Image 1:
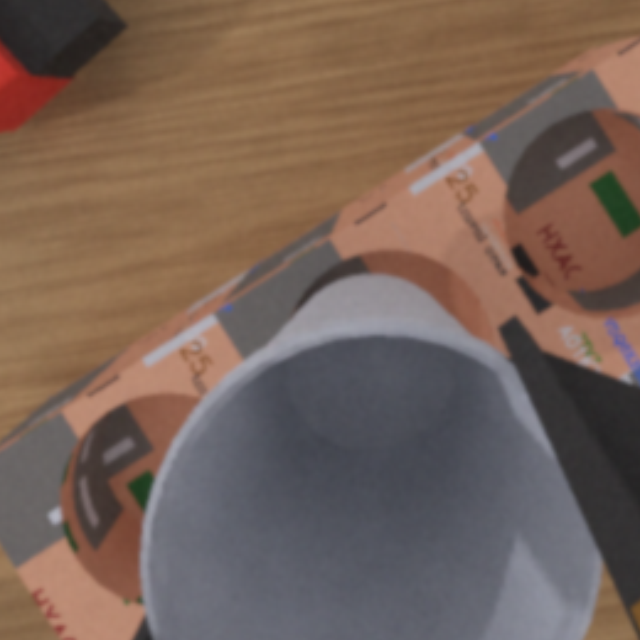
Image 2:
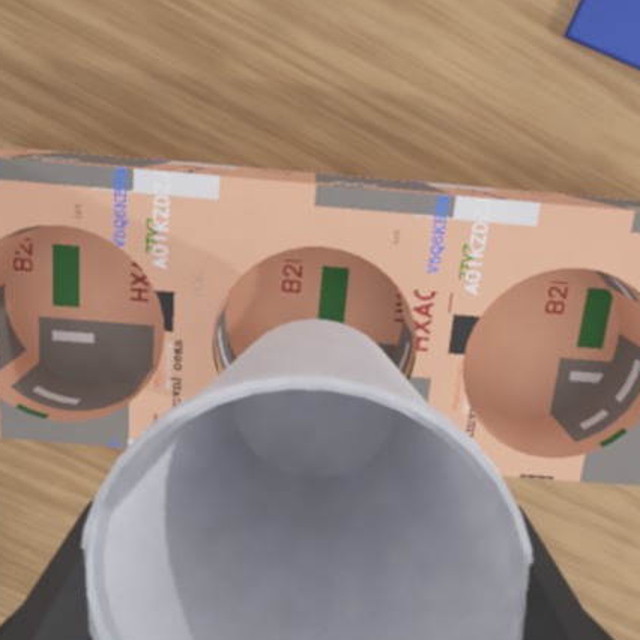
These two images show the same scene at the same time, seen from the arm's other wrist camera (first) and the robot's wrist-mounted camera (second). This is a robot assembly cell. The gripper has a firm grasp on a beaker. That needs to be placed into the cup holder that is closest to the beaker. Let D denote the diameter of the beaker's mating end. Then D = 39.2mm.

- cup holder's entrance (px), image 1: (389, 355)
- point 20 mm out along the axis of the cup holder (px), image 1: (389, 392)
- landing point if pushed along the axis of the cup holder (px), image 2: (314, 371)
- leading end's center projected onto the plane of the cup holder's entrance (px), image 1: (373, 334)
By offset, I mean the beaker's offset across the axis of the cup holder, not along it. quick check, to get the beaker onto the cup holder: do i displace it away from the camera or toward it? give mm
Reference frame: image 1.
away from the camera, 5.2 mm
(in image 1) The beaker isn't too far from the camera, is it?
No, it isn't.
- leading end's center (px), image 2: (314, 401)
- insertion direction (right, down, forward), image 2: [0.00, -0.21, 0.98]
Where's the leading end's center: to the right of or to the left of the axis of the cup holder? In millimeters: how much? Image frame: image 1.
left, 4.2 mm
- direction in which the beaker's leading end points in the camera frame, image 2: [0.03, -0.19, 0.98]
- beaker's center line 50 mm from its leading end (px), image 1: (375, 510)
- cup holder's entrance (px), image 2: (314, 346)
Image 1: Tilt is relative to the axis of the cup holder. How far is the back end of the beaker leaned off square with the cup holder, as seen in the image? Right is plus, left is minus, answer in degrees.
2°
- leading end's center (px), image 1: (371, 363)
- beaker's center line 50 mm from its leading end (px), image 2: (306, 547)
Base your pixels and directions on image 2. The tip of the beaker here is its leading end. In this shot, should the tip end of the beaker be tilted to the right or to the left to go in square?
It should be tilted to the left.
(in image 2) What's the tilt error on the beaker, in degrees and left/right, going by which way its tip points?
2° right
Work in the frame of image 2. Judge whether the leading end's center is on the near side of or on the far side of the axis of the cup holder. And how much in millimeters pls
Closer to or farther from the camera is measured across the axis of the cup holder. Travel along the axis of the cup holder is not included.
far side, 6.7 mm
